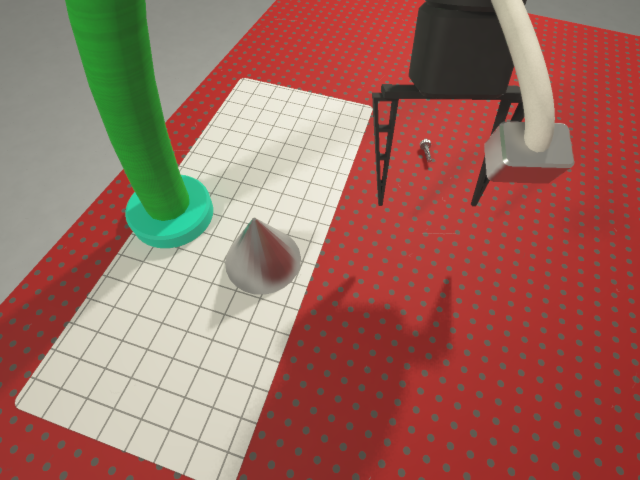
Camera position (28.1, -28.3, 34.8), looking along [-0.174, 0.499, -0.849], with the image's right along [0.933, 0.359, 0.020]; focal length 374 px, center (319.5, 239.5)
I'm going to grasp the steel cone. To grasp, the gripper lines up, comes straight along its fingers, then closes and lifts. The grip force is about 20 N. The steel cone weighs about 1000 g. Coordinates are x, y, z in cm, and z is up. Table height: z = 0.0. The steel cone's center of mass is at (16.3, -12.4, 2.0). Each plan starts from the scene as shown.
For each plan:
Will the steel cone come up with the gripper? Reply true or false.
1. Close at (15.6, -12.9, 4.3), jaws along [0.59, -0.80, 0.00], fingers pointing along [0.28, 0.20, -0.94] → false
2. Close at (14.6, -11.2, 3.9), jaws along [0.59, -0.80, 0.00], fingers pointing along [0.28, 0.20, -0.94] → false
